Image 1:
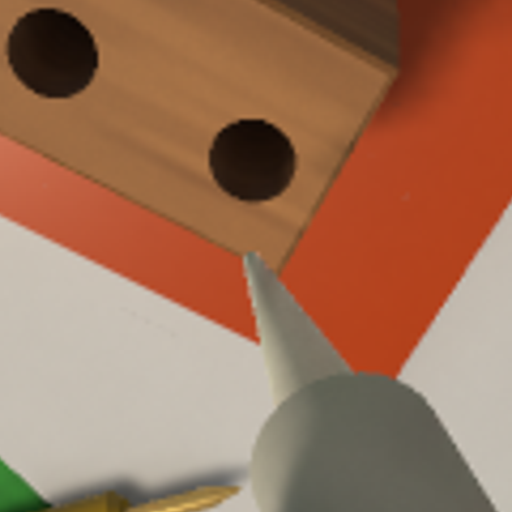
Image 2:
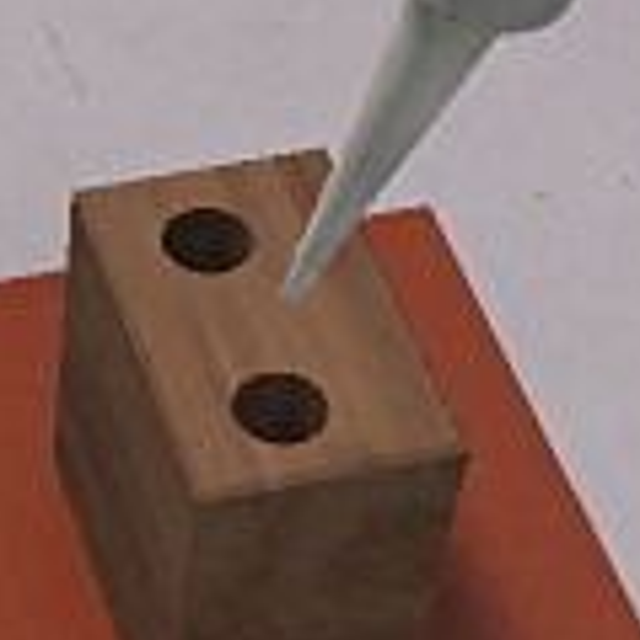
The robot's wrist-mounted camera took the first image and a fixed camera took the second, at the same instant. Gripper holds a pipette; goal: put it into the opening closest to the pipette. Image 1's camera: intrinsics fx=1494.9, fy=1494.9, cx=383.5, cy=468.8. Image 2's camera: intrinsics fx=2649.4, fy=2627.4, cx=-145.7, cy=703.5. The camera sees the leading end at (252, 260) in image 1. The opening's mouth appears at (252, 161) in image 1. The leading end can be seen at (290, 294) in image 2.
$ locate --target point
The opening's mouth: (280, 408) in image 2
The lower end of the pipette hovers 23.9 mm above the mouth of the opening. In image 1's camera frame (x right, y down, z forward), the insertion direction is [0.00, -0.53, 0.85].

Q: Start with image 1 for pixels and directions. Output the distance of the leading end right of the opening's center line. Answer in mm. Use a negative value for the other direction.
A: 2
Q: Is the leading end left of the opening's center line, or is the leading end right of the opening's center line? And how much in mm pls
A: 2 mm right
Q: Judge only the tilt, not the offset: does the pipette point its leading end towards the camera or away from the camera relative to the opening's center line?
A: away
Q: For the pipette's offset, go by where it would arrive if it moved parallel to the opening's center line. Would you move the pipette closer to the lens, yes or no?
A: Yes
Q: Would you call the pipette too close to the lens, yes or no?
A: No
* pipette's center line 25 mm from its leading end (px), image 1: (289, 337)
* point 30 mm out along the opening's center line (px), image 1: (233, 249)
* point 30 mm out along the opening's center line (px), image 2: (311, 231)
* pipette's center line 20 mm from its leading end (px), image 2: (352, 186)
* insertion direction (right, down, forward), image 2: [0.02, 0.57, 0.82]
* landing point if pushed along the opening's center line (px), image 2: (266, 432)
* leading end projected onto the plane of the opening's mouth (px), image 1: (265, 189)
